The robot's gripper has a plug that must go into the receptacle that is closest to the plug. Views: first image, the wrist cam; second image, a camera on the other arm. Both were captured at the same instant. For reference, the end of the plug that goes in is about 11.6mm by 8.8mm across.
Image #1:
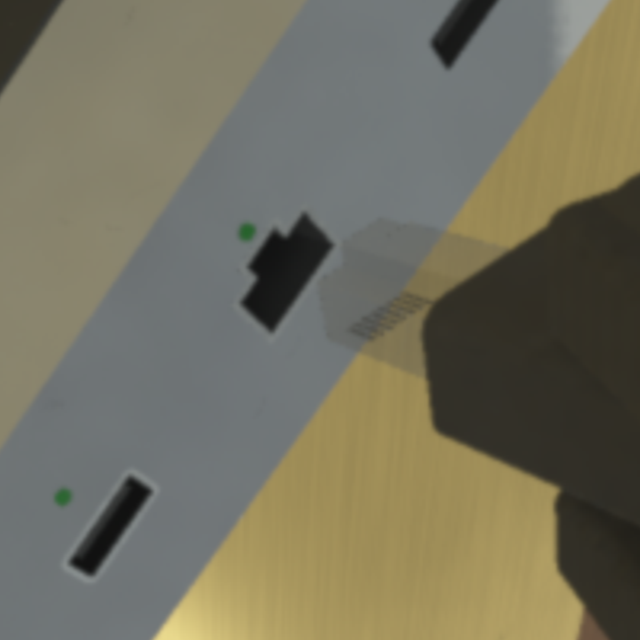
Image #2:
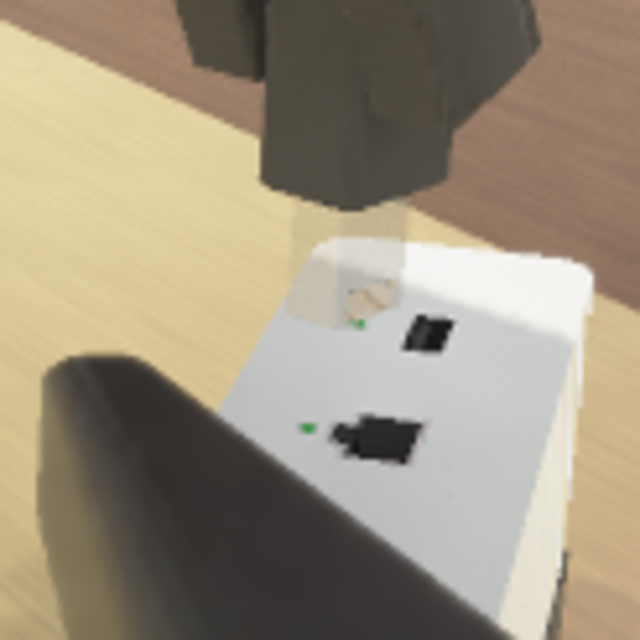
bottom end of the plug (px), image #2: (343, 311)
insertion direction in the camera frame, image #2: [0.02, 0.93, 0.36]
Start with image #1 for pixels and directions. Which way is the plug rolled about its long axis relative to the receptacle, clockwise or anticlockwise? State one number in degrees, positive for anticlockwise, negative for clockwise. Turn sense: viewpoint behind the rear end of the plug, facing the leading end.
-28.7
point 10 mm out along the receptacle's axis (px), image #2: (390, 357)
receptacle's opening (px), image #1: (287, 274)
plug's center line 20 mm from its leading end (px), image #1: (552, 342)
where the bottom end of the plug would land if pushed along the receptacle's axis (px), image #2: (335, 432)
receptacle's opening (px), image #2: (383, 439)
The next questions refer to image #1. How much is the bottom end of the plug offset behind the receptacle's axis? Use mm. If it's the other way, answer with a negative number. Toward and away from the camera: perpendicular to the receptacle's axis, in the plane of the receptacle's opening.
-5
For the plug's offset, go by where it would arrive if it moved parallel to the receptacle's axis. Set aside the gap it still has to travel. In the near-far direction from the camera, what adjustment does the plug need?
Move it farther from the camera.
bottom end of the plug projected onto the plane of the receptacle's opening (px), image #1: (262, 246)
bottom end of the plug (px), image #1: (366, 280)
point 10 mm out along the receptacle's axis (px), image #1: (355, 297)
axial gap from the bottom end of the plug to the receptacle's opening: 15 mm
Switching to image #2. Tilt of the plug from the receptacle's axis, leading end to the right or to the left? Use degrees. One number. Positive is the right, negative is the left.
-0.2
